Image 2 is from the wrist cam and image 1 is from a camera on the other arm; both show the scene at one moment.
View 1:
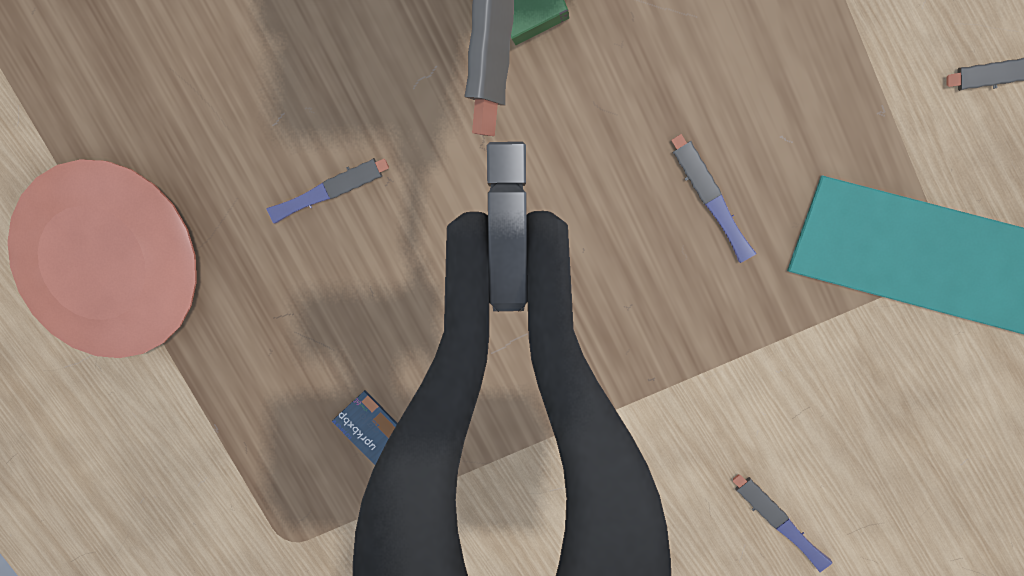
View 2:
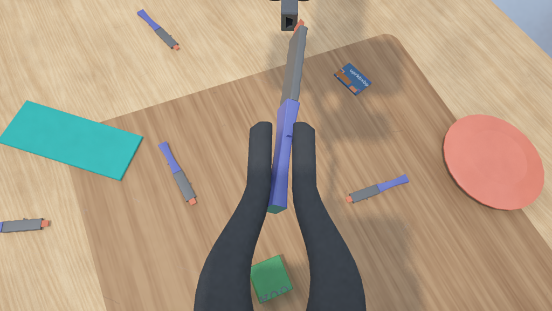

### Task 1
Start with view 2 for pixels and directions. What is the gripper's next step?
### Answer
Tilt the gripped insert's back end 6 degrees right and 6 degrees farther from the camera, pivoting on its tip. Turn it 22 degrees counterclockwise, as seen from its back end. Move the gripped insert 3.4 mm left and 1.0 mm farther from the camera. Then push it straight in.
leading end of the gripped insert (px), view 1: (482, 134)
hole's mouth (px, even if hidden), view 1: (506, 145)
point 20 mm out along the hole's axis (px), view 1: (504, 3)
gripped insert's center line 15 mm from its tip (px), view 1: (492, 24)
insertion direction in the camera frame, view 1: [0.01, 1.00, 0.09]
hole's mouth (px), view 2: (289, 22)
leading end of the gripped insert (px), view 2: (299, 24)
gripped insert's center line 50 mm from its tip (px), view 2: (280, 166)
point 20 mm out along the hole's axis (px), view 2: (288, 76)
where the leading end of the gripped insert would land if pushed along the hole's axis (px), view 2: (299, 20)
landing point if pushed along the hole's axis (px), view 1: (482, 144)
